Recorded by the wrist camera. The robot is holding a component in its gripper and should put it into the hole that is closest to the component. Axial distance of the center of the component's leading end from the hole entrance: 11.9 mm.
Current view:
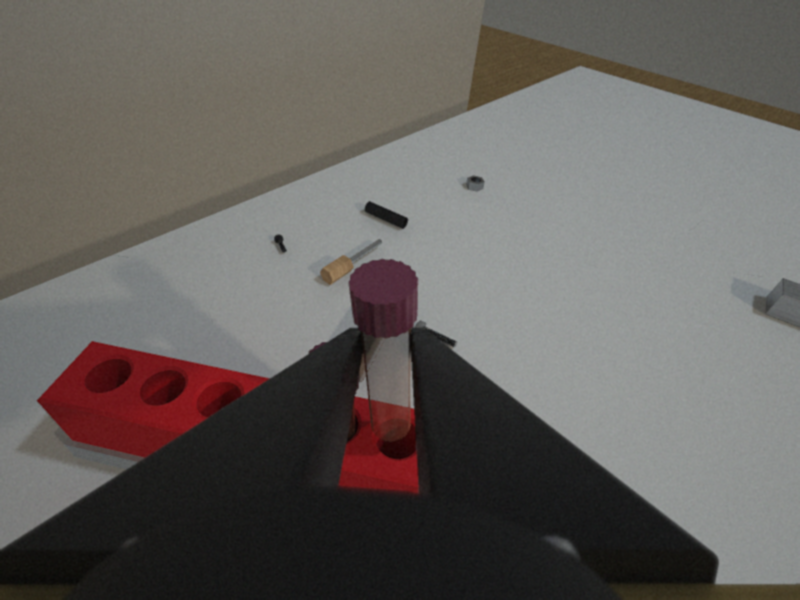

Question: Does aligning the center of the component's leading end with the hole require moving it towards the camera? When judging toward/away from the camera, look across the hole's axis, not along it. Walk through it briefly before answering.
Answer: Bottom at (390, 424), hole at (397, 436)
Gap along the axis ≈ 11.9 mm
Pushed straight in, it lands at (389, 438)
Its miss has a component of 2.9 px towards the camera
Scale that way ≈ 2.08 px/mm
Offset = 2.9 / 2.08 = 1.4 mm
So: No

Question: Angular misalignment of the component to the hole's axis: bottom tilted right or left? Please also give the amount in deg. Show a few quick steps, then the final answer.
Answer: Bottom at (390, 424)
50 mm back along its center line: (386, 347)
If it were straight, that would be at (397, 348)
The difference has a component of 11.2 px left
At about 2.9 px/mm, that's 11.2 / 2.9 = 3.9 mm
Its top leans asin(3.9 / 50) = 4° that way, so its bottom points right
So: 4 deg right

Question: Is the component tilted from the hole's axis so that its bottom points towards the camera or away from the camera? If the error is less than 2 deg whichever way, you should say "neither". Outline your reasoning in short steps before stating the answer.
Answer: If it were straight, the component would be seen about 30° from end-on
It's seen about 31° from end-on
Its top leans 31 - 30 = 1° away from the camera, so its bottom points towards the camera
So: neither
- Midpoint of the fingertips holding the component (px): (386, 339)
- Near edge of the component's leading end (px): (388, 440)
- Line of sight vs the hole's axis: 29 deg
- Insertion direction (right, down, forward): [-0.06, 0.72, 0.70]
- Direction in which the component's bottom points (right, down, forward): [0.01, 0.72, 0.69]
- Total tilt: 4 deg
